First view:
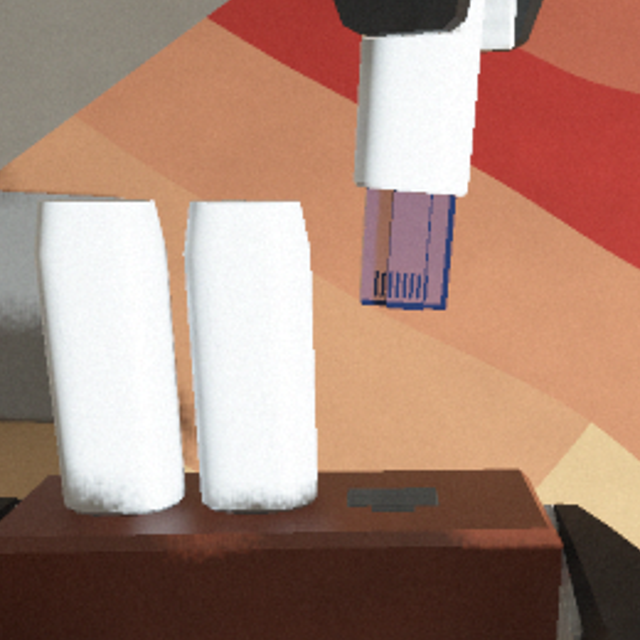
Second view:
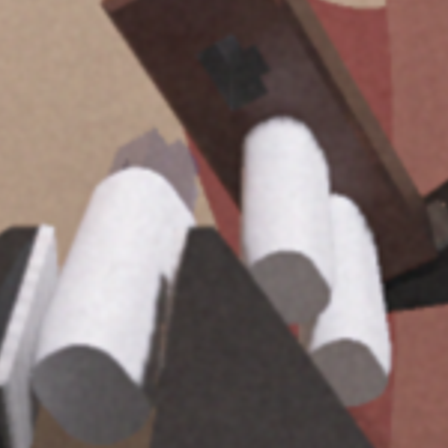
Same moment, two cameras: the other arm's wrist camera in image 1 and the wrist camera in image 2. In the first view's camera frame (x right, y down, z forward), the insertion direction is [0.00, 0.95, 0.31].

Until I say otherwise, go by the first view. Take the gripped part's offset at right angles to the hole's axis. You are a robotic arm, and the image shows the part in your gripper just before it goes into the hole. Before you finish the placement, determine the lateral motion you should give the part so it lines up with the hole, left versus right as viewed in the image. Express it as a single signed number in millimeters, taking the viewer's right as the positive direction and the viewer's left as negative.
-1.3 mm
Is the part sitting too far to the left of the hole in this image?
No
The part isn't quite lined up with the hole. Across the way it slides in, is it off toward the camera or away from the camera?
away
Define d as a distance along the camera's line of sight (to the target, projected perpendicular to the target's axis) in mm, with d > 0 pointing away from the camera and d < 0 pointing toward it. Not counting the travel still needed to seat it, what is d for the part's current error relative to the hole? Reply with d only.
11.0
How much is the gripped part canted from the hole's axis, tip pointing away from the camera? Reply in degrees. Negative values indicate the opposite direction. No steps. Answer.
-1
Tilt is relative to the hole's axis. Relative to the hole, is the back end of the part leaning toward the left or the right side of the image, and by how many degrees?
Toward the right side, 4 degrees
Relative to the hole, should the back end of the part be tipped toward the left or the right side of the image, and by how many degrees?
Toward the left side, 4 degrees
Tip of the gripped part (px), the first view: (401, 304)
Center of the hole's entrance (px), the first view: (392, 496)
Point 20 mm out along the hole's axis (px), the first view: (391, 349)
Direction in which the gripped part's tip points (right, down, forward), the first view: [-0.08, 0.95, 0.29]
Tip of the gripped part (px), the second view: (159, 168)
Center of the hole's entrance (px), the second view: (232, 73)
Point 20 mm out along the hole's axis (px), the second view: (229, 130)
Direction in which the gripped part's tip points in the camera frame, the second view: [0.07, -0.43, 0.90]
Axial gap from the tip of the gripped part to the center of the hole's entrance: 24.1 mm
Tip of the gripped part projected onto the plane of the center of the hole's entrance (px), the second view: (170, 95)
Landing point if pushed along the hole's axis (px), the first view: (401, 471)
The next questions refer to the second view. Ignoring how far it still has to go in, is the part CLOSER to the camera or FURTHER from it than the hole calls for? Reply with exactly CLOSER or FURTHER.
FURTHER
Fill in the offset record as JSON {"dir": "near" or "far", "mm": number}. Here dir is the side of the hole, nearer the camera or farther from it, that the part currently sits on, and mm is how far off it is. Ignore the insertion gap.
{"dir": "far", "mm": 5.2}
